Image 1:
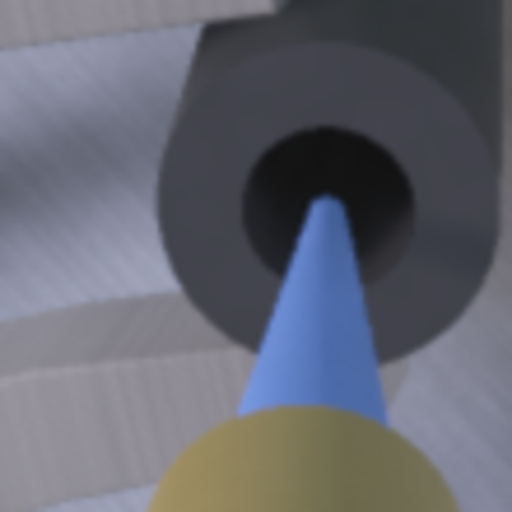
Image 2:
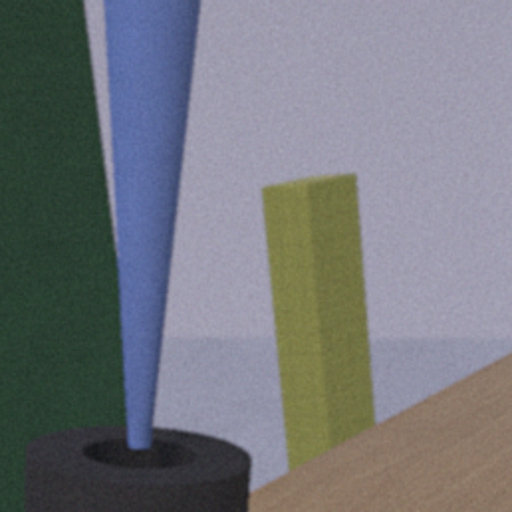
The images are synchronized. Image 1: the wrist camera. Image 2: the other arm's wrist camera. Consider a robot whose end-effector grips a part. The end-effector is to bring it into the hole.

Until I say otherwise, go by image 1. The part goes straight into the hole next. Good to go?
Yes. It's lined up and straight, so push it straight in.
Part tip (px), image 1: (327, 214)
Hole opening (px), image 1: (328, 211)
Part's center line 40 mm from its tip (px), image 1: (311, 461)
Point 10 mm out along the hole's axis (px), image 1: (320, 267)
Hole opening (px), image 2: (139, 453)
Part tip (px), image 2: (139, 446)
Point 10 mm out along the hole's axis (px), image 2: (143, 347)
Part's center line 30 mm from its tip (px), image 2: (149, 110)
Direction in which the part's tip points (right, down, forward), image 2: [-0.05, 0.96, 0.28]
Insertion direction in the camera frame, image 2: [-0.06, 0.95, 0.31]
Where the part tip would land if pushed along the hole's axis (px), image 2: (139, 453)
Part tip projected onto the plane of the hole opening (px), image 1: (328, 211)
